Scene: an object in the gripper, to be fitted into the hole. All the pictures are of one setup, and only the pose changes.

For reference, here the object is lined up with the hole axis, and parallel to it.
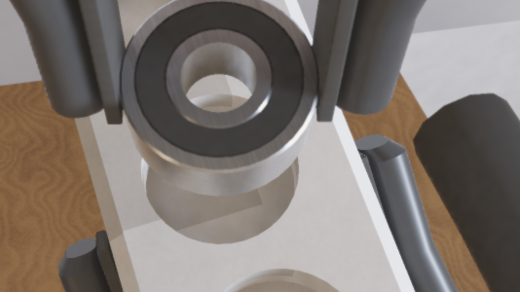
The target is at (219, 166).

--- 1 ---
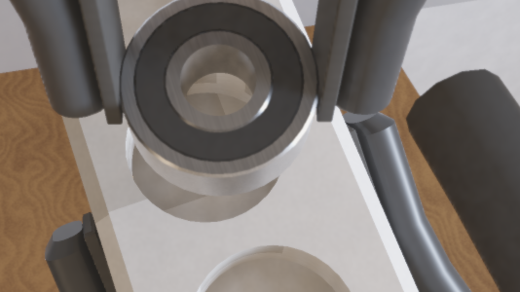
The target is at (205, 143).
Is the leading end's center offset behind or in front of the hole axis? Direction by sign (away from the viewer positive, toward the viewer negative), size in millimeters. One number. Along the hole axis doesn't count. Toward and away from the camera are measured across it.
-1.8
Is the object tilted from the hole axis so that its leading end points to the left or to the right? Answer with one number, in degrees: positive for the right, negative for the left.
1
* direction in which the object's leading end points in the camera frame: [0.07, 0.32, 0.95]

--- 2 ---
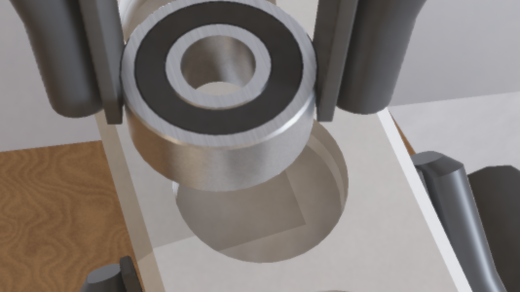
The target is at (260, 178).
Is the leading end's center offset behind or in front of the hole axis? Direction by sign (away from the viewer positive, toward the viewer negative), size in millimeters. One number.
3.3
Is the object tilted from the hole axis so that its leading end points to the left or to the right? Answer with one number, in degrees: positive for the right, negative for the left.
1
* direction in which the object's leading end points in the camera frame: [0.06, 0.57, 0.82]

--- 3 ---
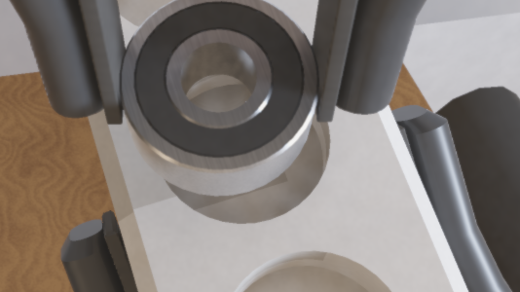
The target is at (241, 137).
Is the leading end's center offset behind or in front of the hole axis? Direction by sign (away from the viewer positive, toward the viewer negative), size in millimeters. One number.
0.7
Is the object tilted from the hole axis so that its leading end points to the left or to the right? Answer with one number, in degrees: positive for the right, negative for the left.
0
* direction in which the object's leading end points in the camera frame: [0.06, 0.36, 0.93]

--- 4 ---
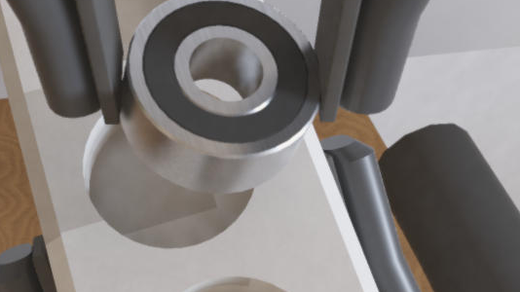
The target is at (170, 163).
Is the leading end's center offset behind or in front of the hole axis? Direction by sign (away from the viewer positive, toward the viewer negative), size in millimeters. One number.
2.9
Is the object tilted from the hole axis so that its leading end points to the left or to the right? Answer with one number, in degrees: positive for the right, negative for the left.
-9
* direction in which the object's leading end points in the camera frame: [-0.14, 0.50, 0.85]

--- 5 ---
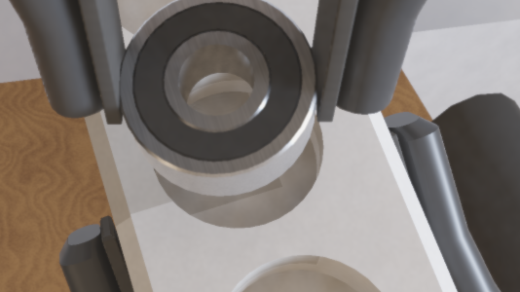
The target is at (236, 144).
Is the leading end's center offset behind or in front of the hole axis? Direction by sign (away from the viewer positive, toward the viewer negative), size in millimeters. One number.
0.7
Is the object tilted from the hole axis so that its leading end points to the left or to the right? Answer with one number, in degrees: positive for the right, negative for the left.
4
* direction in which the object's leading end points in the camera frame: [0.12, 0.32, 0.94]

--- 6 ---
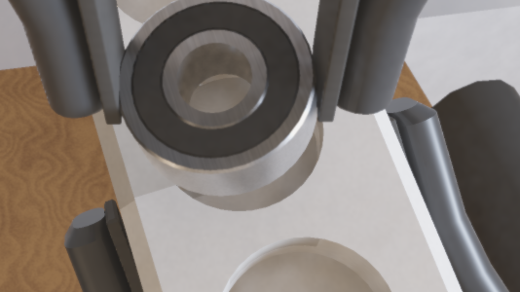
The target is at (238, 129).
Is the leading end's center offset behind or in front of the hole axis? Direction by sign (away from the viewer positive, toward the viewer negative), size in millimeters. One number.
-1.9
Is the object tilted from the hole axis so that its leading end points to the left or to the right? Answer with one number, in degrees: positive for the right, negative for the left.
7
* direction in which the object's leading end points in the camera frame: [0.18, 0.36, 0.92]

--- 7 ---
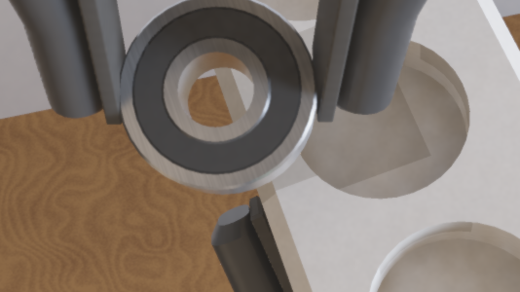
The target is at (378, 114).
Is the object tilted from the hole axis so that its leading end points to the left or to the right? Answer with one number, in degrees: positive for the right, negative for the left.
-3
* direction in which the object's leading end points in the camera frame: [0.15, 0.14, 0.98]
